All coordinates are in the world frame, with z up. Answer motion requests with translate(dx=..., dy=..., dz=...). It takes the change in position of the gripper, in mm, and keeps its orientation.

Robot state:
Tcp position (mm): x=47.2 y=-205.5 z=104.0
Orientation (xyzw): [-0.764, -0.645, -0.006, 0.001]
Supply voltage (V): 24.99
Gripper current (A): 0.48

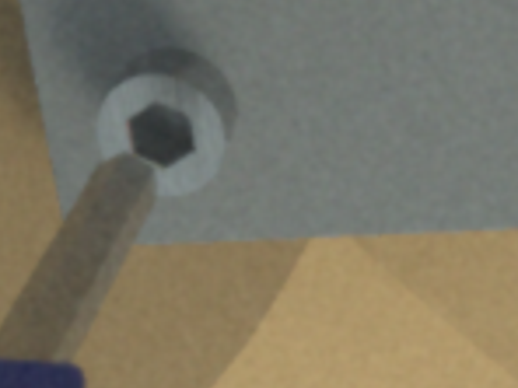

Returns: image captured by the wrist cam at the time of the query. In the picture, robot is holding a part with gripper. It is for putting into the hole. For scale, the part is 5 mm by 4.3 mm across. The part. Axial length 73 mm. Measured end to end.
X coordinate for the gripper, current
47.2
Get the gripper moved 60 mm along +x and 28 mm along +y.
translate(dx=60.0, dy=28.0, dz=0.0)
